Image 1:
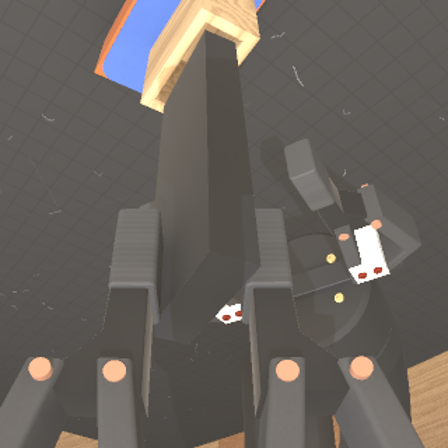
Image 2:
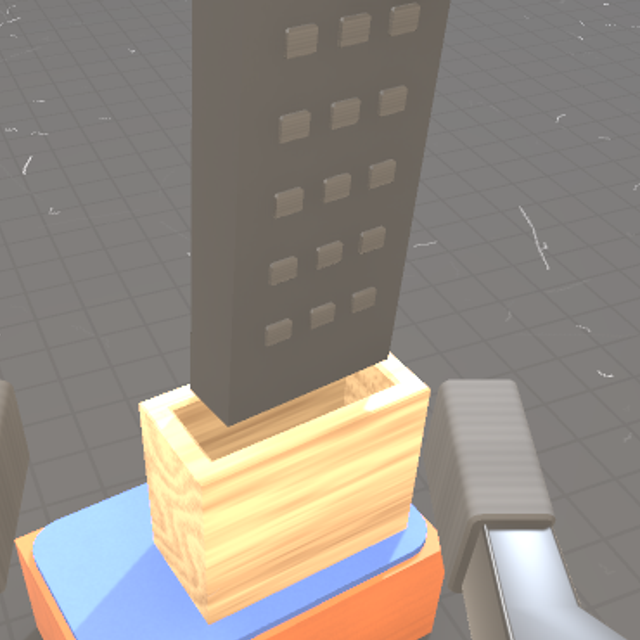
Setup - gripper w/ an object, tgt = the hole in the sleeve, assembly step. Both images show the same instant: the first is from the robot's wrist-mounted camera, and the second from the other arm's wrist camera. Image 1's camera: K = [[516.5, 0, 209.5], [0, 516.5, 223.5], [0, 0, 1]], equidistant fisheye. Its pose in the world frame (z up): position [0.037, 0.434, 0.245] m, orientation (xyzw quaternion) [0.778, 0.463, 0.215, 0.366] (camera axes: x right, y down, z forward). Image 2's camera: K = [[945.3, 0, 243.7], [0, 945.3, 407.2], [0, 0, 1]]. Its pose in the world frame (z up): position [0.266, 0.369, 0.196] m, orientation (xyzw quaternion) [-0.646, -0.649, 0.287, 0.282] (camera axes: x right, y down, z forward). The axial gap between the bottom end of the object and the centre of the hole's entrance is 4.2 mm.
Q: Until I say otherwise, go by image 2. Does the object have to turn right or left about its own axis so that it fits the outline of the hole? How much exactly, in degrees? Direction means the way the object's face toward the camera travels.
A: Left, 4°
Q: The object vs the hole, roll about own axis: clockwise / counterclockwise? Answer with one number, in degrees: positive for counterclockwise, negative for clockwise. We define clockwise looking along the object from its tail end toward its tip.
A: 4
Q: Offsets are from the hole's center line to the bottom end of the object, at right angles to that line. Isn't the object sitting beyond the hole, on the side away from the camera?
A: Yes
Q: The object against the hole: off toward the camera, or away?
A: away
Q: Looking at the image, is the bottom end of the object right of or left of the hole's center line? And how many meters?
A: Right, 0.0010 m
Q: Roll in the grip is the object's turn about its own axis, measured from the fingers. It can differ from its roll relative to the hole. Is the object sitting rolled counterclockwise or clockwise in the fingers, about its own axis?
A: Clockwise
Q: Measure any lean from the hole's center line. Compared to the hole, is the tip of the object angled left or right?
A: Left.
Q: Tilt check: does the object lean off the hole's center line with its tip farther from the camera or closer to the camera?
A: Closer
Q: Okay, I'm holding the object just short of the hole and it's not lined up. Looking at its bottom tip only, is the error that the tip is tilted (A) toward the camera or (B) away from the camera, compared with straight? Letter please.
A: A
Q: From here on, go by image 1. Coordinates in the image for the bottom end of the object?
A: (198, 75)
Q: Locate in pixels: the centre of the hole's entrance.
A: (197, 72)
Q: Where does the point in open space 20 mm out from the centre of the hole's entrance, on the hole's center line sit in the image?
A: (195, 103)
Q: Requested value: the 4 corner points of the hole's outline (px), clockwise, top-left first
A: (206, 24), (242, 42), (189, 115), (155, 100)
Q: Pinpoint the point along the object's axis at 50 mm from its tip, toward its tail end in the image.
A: (197, 160)
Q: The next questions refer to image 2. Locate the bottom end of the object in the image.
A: (291, 374)
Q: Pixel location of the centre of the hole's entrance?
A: (285, 394)
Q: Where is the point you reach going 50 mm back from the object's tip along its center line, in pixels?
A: (315, 117)
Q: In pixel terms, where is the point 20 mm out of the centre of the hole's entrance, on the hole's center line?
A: (288, 309)
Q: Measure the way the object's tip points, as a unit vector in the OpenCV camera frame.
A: [-0.04, 0.76, 0.65]
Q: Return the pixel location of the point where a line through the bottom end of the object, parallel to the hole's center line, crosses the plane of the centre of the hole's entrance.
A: (291, 391)
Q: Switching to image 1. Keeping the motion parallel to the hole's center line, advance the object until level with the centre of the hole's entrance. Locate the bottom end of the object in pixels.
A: (198, 69)
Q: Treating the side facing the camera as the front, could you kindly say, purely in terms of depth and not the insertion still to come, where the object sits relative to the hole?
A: In front of it
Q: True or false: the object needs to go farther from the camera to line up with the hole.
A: True
